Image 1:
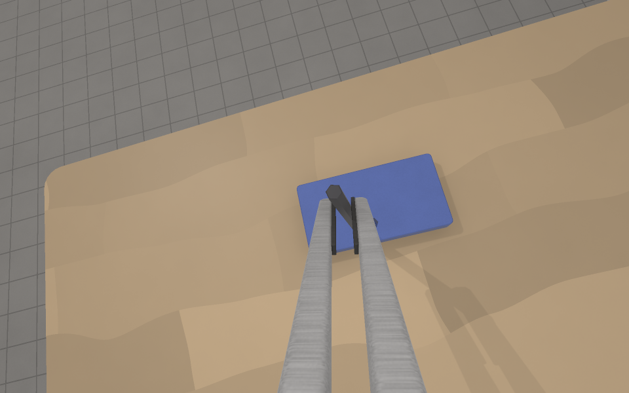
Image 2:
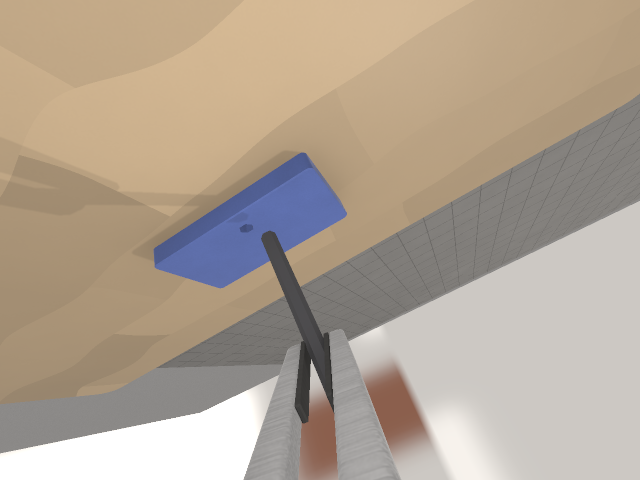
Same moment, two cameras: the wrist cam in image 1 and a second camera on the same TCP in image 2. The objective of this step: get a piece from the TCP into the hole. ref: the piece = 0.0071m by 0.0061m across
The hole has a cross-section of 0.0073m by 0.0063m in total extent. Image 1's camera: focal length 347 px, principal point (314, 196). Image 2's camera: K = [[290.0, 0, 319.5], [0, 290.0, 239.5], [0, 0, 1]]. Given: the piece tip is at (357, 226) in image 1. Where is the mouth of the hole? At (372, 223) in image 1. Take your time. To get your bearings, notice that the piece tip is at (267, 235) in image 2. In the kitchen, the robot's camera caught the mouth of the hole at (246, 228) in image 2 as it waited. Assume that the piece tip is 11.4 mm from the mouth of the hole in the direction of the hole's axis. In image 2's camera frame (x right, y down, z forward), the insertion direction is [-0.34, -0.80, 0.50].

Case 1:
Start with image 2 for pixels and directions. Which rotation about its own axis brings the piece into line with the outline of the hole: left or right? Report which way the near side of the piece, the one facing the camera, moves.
left

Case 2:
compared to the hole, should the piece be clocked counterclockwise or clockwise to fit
counterclockwise

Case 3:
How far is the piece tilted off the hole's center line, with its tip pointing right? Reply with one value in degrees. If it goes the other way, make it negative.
-5

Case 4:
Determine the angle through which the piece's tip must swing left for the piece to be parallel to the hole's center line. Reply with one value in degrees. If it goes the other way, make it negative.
-5

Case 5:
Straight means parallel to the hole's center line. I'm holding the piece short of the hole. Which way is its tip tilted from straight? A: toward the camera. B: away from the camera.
B

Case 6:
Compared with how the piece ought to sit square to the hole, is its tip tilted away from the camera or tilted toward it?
Away from the camera

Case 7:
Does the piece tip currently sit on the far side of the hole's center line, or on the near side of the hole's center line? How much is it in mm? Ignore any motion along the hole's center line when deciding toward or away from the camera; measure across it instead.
6.3 mm to the near side

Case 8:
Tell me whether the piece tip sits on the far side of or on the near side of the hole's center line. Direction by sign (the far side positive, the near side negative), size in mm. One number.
-6.3

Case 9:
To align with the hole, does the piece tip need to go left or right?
left

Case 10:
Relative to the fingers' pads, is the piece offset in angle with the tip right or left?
left
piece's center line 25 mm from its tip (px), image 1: (351, 218)
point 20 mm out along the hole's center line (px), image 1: (373, 216)
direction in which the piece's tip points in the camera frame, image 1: [0.23, 0.25, 0.94]
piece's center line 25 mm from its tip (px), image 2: (287, 279)
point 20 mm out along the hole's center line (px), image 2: (255, 262)
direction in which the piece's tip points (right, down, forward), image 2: [-0.42, -0.75, 0.51]
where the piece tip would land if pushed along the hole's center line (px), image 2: (261, 216)
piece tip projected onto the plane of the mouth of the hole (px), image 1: (357, 229)

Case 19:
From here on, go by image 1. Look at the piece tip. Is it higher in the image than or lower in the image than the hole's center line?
lower

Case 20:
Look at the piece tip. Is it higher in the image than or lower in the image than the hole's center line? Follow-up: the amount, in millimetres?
3.9 mm lower
